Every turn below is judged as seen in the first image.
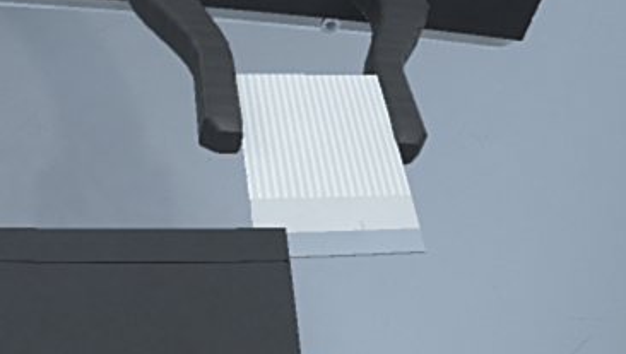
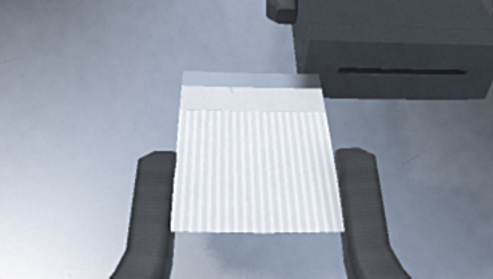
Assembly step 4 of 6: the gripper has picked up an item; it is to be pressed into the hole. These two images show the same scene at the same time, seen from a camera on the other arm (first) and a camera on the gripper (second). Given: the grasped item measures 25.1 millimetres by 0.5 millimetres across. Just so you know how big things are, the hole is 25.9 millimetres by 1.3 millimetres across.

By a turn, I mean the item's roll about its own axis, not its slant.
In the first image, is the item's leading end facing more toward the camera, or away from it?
toward
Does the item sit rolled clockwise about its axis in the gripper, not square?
no
